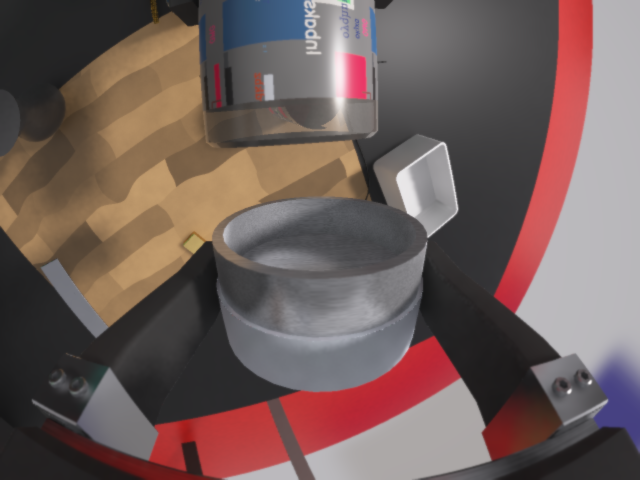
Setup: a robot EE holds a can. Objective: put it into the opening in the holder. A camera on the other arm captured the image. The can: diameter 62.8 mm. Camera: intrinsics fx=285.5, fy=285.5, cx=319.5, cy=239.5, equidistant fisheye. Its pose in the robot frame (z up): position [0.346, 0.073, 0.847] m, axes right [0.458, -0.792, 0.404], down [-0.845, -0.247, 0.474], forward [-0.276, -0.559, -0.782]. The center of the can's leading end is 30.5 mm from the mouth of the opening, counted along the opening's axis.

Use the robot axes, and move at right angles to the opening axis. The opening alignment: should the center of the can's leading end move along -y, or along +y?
-y

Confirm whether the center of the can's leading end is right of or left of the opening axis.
left

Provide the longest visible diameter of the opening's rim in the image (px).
192 px

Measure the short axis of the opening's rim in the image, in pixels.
72 px

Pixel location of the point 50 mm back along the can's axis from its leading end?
x=286, y=9

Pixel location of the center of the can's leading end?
x=291, y=136

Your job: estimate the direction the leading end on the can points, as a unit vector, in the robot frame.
[-0.87, -0.49, 0.11]

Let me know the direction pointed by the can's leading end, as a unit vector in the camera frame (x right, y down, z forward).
[0.04, 0.90, 0.43]

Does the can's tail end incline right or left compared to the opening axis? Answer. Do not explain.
left

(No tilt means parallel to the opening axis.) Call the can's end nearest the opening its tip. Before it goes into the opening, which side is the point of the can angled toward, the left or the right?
It's angled toward the right.

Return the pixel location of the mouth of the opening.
x=319, y=223

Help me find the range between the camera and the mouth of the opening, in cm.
10.3 cm

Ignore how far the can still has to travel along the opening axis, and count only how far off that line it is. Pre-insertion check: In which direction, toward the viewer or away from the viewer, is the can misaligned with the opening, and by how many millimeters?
Away from the viewer, 11.3 mm

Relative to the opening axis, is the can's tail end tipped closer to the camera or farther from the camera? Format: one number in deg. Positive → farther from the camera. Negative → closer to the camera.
-1.6

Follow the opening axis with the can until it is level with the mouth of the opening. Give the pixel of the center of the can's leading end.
x=294, y=214

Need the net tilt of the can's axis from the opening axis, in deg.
2.5 degrees
